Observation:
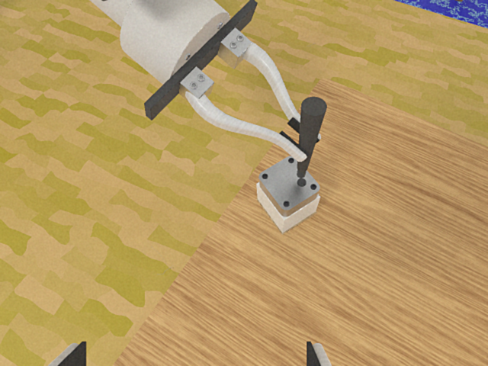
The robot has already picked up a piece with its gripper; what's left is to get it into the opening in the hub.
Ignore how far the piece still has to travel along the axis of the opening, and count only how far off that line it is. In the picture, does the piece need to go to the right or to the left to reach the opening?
It needs to go to the right.

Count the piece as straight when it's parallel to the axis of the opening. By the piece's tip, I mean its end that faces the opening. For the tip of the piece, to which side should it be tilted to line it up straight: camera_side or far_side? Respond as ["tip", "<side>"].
["tip", "far_side"]

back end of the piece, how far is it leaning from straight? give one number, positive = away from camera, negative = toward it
+3°

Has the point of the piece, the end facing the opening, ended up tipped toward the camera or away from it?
Toward the camera
